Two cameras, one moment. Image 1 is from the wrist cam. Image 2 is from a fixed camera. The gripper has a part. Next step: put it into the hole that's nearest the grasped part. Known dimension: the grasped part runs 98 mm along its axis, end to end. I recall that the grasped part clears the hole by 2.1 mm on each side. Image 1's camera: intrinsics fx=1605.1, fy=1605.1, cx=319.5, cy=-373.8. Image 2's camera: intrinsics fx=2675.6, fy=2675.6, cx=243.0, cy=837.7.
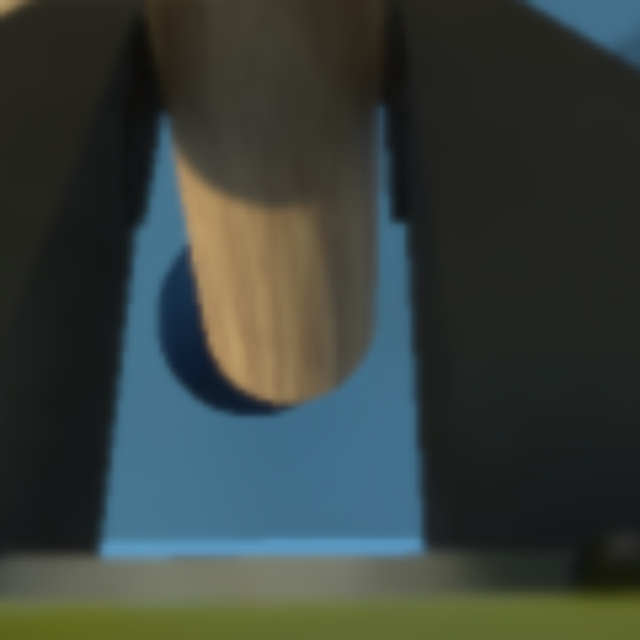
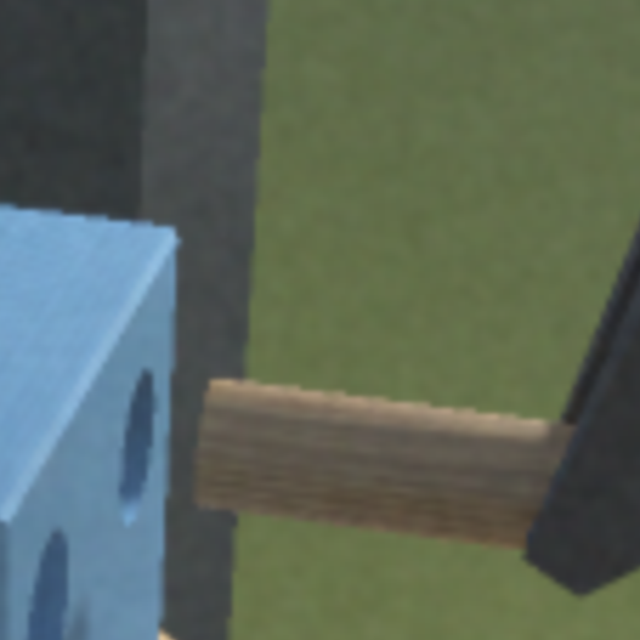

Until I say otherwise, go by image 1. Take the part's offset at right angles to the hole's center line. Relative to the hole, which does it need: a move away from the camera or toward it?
away
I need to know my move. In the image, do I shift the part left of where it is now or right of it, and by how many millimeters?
Left of it, 3.7 mm
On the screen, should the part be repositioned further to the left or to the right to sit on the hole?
It should be repositioned further to the left.
